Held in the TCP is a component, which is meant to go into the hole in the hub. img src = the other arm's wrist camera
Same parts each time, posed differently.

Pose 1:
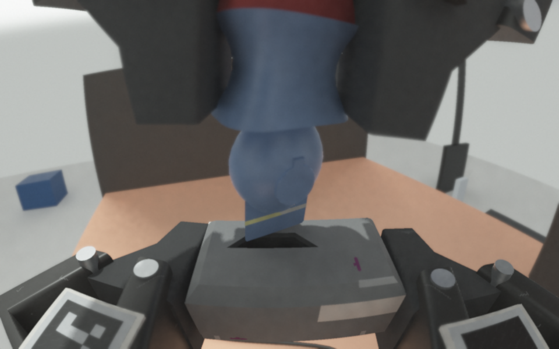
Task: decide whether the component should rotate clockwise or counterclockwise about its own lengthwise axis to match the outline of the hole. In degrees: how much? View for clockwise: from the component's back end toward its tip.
29.6° clockwise

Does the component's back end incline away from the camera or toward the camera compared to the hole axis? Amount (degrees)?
1.5° toward

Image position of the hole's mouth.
(272, 240)

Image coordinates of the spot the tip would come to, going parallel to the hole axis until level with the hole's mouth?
(272, 232)

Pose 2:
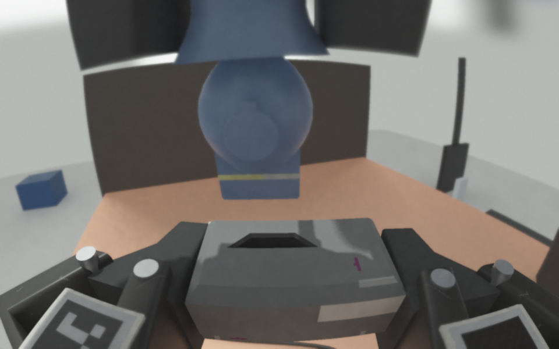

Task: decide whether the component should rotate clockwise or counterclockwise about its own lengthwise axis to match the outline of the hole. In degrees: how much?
1.4° counterclockwise

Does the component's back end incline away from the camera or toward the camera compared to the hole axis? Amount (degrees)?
2.4° toward

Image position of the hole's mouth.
(272, 240)

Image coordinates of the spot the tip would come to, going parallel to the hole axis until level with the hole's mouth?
(263, 239)

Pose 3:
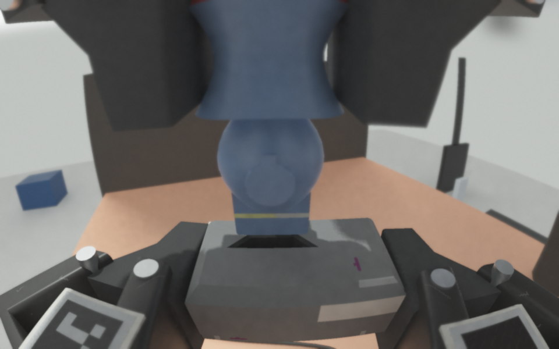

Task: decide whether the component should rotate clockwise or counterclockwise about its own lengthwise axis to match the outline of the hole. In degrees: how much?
0.0°

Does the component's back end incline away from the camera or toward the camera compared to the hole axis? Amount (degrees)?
0.0°

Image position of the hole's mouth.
(272, 240)

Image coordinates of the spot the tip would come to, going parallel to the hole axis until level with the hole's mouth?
(272, 240)

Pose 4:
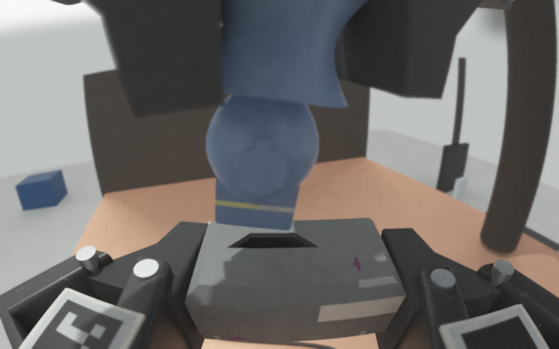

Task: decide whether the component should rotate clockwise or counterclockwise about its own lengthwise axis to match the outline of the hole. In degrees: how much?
1.5° clockwise

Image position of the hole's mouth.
(272, 240)

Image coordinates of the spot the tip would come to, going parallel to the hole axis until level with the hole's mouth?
(254, 245)

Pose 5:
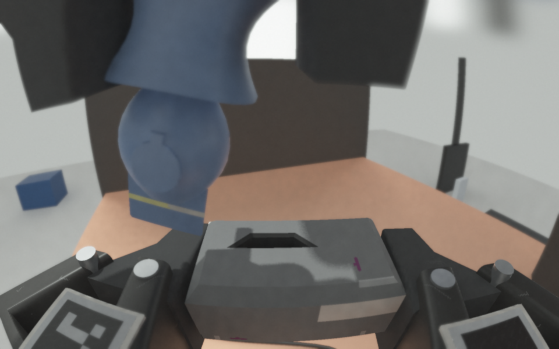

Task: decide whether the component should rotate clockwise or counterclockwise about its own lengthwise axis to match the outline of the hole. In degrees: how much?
0.0°

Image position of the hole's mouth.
(272, 240)

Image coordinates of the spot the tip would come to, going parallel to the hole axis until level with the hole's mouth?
(177, 255)

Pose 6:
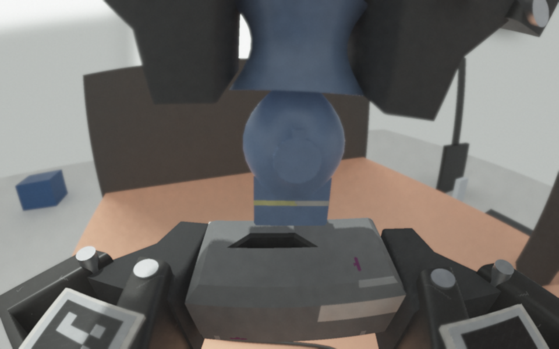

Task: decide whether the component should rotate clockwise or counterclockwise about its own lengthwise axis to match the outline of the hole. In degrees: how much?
0.9° clockwise

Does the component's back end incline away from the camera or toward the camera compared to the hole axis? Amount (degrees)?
9.6° away

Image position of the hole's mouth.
(272, 240)

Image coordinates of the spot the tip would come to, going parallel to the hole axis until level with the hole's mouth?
(289, 239)
